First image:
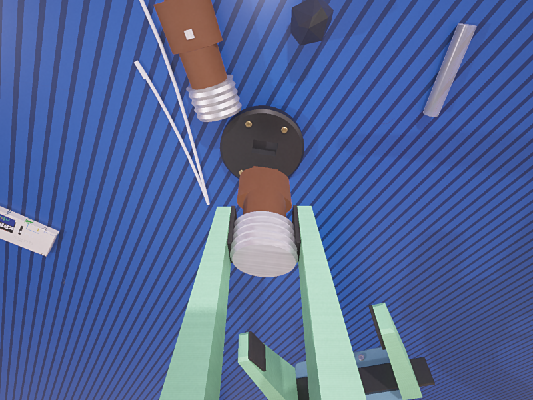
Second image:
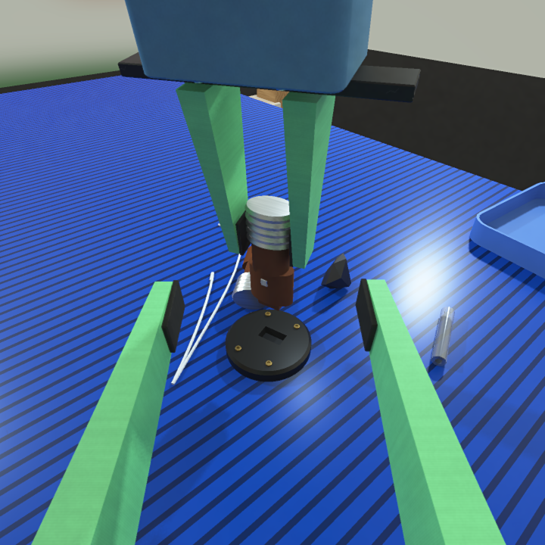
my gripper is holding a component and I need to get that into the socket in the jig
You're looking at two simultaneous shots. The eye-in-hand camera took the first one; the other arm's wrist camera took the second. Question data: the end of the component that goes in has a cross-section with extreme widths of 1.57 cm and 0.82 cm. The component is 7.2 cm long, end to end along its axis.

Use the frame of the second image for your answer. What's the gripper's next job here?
It's lined up and straight, so slide it straight in.
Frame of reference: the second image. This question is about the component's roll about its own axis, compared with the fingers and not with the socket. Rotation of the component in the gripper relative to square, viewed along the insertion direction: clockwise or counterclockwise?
Clockwise
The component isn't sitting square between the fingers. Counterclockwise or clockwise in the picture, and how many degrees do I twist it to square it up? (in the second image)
Counterclockwise, 10°
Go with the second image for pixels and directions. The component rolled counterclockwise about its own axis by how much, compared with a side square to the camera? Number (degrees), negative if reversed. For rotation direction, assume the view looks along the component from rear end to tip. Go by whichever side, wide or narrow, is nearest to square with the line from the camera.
-32
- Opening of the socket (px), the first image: (264, 148)
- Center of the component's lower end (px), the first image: (264, 172)
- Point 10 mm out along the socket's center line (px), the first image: (264, 154)
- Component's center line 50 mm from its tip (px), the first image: (264, 226)
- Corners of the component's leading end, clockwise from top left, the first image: (253, 165), (277, 169), (275, 179), (252, 176)
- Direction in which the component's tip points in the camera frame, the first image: [0.00, -0.60, 0.80]
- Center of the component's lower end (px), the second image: (271, 303)
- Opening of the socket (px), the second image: (272, 335)
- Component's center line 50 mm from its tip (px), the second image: (270, 240)
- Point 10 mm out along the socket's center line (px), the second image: (272, 325)
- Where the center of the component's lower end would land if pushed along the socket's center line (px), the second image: (272, 336)
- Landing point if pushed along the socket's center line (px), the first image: (264, 149)
